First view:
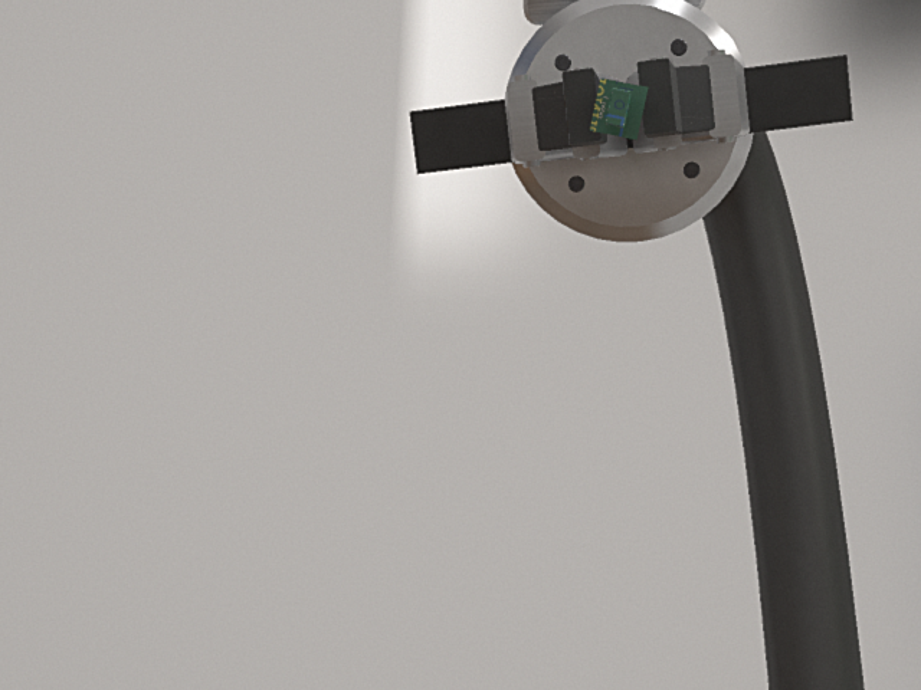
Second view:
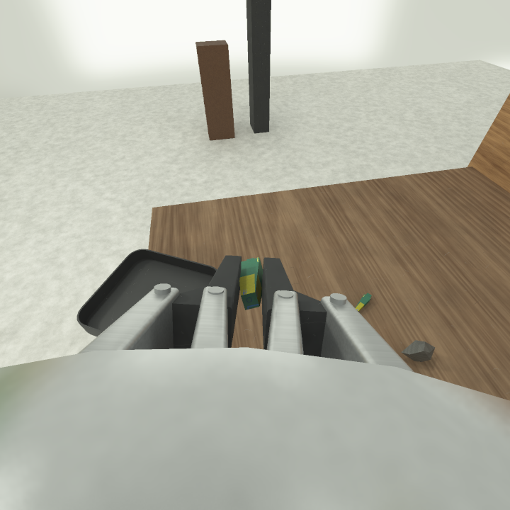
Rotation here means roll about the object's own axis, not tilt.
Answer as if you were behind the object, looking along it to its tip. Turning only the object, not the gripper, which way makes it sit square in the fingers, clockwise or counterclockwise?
clockwise
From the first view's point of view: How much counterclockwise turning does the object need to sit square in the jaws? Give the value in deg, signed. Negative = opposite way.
18.4
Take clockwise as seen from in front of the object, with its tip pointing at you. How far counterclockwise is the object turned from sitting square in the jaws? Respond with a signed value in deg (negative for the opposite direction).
-18.4
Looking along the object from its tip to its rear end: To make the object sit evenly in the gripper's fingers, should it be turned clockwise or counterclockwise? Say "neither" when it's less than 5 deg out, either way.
counterclockwise
